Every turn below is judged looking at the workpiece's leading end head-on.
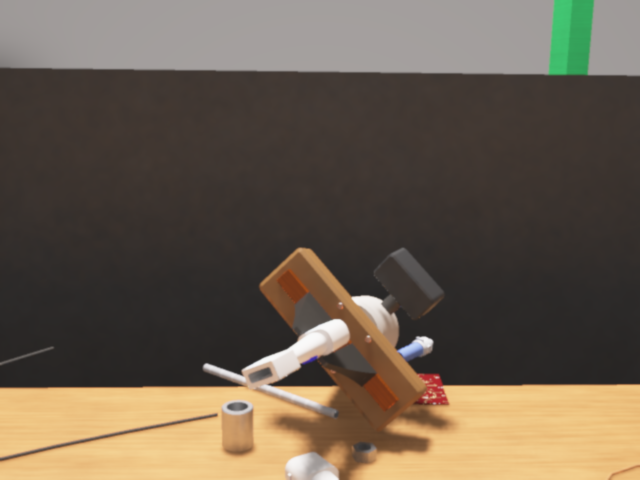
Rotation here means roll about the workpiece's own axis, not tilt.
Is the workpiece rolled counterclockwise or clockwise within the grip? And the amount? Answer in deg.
clockwise, 20 degrees
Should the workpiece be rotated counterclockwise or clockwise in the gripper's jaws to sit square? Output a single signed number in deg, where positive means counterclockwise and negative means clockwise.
20
